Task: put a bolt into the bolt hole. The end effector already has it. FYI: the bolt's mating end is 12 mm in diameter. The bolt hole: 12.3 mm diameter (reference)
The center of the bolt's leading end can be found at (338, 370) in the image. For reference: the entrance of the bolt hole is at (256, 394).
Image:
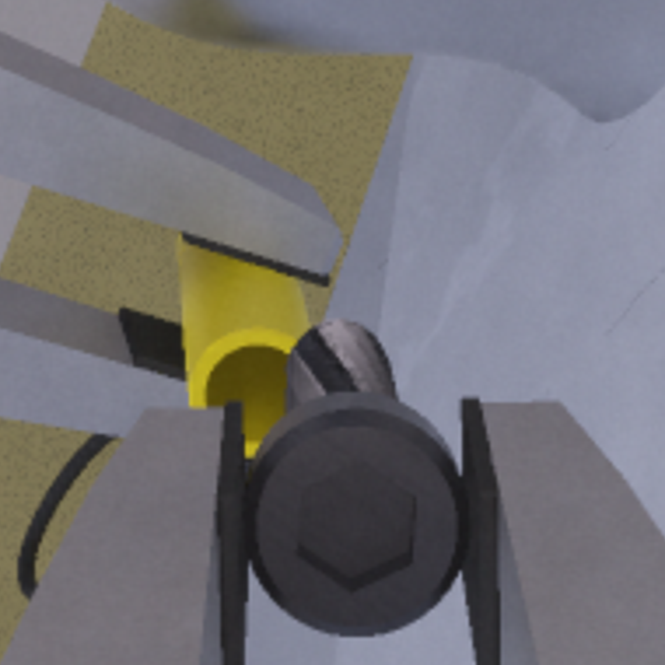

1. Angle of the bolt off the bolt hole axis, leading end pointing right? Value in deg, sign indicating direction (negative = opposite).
2
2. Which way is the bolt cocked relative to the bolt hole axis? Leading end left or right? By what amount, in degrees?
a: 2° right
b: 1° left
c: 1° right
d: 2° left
a
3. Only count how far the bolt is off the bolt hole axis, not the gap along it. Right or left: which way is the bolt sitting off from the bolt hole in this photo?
right
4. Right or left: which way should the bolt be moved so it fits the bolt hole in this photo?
left
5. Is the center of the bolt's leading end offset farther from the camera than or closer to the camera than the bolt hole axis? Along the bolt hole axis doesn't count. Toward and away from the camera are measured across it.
Closer
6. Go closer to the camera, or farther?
Farther.
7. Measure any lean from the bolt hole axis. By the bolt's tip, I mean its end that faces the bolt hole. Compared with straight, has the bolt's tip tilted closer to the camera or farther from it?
Farther from the camera.
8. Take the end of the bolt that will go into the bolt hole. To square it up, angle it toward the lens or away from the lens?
Toward the lens
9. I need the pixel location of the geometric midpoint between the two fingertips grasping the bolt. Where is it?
(353, 491)
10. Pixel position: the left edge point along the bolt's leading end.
(288, 380)
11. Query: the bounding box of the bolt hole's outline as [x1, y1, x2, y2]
[204, 344, 308, 443]
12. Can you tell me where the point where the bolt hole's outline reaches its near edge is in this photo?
(246, 345)
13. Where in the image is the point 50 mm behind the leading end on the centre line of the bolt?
(348, 459)
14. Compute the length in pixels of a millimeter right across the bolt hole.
8.4
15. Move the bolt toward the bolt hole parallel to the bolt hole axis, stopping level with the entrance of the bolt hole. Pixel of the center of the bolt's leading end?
(330, 341)
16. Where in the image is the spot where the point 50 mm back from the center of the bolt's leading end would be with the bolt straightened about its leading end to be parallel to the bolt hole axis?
(388, 557)
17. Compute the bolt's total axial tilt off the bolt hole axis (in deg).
11°
